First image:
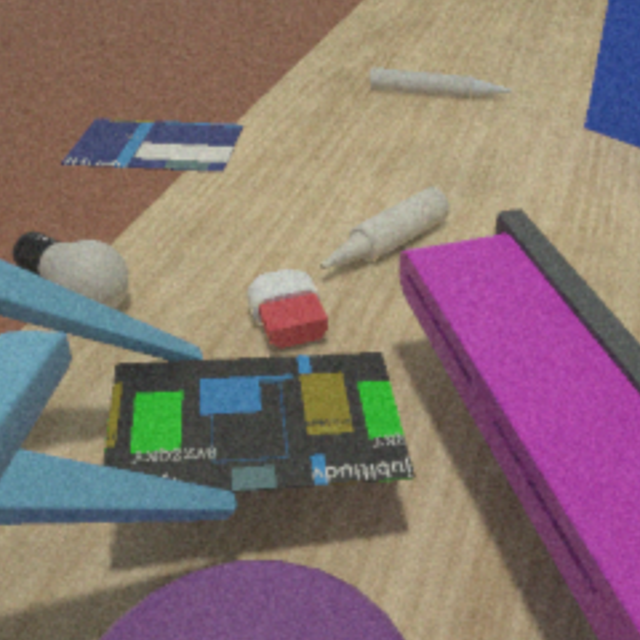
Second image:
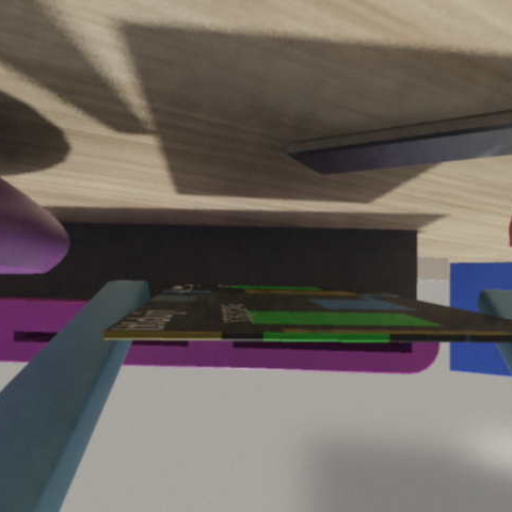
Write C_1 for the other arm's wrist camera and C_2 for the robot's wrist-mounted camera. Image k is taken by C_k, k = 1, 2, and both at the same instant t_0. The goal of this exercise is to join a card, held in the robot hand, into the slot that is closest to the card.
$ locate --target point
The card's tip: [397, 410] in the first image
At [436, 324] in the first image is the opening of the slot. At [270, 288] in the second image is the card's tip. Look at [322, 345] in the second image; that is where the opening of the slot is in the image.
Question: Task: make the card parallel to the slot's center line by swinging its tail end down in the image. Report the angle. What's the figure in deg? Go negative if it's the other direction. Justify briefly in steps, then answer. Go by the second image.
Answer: Tip at [270, 288]
50 mm back along its center line: [302, 305]
If it were straight, that would be at [262, 284]
The difference has a component of 21.0 px down in the image
At about 5.56 px/mm, that's 21.0 / 5.56 = 3.8 mm
Its tail end leans asin(3.8 / 50) = 4° that way, so its tip points up in the image
Final answer: -4
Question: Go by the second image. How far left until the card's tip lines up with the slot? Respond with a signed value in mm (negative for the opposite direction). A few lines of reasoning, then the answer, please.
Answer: Tip at [270, 288], slot at [322, 345]
Gap along the axis ≈ 18.1 mm
Pushed straight in, it lands at [271, 288]
Its miss has a component of 50.0 px left
Scale that way ≈ 3.16 px/mm
Offset = 50.0 / 3.16 = 15.8 mm
Final answer: -15.8
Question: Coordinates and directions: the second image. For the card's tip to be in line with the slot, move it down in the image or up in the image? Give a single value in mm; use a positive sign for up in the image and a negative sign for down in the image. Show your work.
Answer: Tip at [270, 288], slot at [322, 345]
Gap along the axis ≈ 18.1 mm
Pushed straight in, it lands at [271, 288]
Its miss has a component of 56.2 px up in the image
Scale that way ≈ 3.18 px/mm
Offset = 56.2 / 3.18 = 17.7 mm
Final answer: -17.7
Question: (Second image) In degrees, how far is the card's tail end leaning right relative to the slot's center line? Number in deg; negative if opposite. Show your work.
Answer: Tip at [270, 288]
50 mm back along its center line: [302, 305]
If it were straight, that would be at [262, 284]
The difference has a component of 39.6 px right
At about 5.55 px/mm, that's 39.6 / 5.55 = 7.1 mm
Its tail end leans asin(7.1 / 50) = 8° that way, so its tip points left
Final answer: 8
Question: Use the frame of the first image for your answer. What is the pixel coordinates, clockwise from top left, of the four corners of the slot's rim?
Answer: [406, 269], [472, 379], [471, 387], [406, 277]
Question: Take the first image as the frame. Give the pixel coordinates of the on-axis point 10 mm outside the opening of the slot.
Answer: [406, 329]
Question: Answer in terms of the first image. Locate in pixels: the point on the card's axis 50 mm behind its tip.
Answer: [233, 419]
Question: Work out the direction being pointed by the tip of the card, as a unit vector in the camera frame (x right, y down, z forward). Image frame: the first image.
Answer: [0.98, -0.03, 0.18]
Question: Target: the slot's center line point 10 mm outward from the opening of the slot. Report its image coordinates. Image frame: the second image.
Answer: [324, 348]
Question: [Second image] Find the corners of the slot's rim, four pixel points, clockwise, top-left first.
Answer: [233, 337], [412, 342], [412, 353], [232, 347]
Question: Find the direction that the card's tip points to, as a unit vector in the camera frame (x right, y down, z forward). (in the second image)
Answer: [-0.12, 0.00, 0.99]
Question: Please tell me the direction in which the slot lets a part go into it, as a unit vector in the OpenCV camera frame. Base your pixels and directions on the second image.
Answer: [0.03, 0.08, 1.00]
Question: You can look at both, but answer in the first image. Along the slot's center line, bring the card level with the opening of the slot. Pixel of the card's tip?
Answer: [451, 397]
